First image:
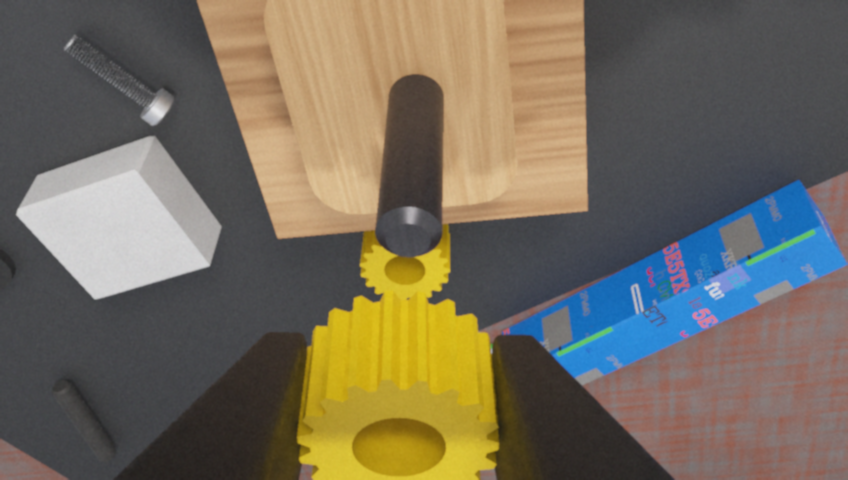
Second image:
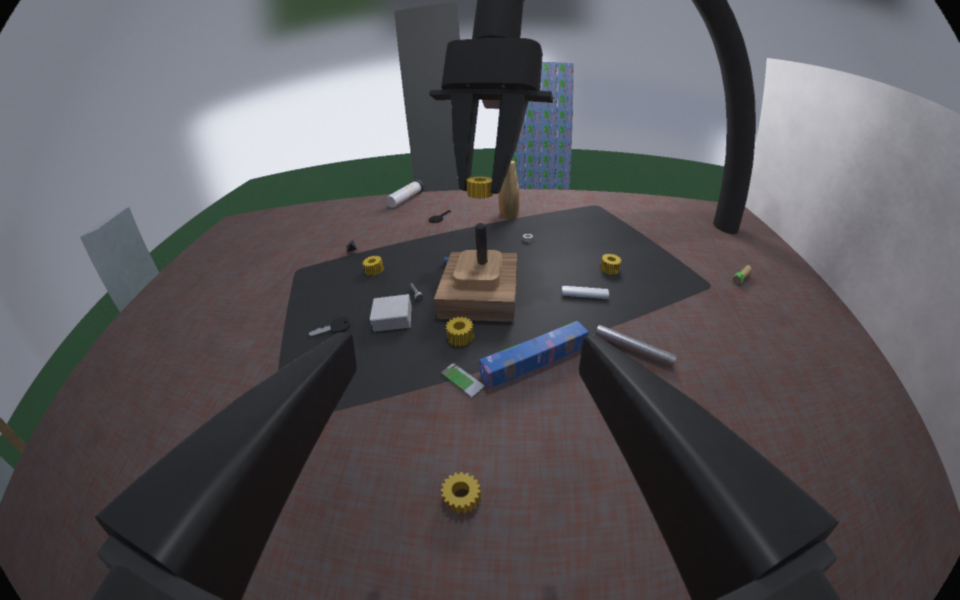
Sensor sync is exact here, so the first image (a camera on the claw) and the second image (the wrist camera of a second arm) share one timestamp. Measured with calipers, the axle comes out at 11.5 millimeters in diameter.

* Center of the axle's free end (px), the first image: (408, 240)
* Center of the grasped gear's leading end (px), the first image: (400, 358)
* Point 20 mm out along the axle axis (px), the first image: (403, 328)
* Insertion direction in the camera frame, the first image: [0.03, -0.67, 0.74]
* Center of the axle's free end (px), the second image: (480, 224)
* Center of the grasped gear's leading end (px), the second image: (480, 194)
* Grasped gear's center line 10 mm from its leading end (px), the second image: (480, 185)
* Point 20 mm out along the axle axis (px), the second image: (479, 206)
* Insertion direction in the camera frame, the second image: [0.06, 0.79, 0.62]
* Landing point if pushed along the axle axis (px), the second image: (481, 222)
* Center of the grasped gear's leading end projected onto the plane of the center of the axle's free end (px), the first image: (408, 217)
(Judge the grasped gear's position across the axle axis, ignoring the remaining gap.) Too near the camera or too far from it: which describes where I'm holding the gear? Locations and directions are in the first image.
Too near the camera.
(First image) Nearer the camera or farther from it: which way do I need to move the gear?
Farther from it.
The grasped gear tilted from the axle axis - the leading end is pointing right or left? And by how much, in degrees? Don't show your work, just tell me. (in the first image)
2 degrees left
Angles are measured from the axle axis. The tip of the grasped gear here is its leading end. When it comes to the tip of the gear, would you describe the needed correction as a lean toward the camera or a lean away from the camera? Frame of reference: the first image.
Toward
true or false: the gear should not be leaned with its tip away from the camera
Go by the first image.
true
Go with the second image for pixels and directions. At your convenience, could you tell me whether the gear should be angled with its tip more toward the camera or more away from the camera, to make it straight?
Away
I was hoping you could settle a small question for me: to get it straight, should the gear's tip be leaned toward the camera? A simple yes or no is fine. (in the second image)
No
